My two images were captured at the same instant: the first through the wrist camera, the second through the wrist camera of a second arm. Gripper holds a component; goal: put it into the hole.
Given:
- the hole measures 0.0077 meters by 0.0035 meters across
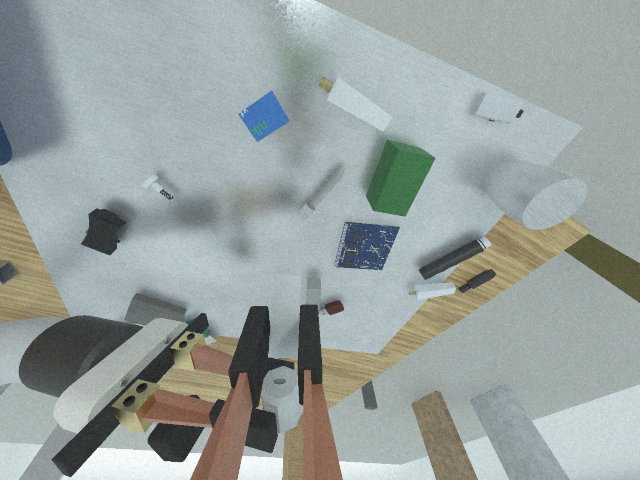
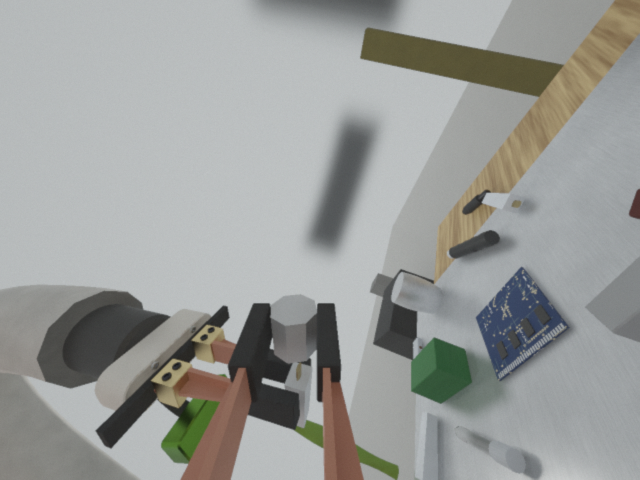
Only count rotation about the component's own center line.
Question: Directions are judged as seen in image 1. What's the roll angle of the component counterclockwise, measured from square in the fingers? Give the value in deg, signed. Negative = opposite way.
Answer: -0.1
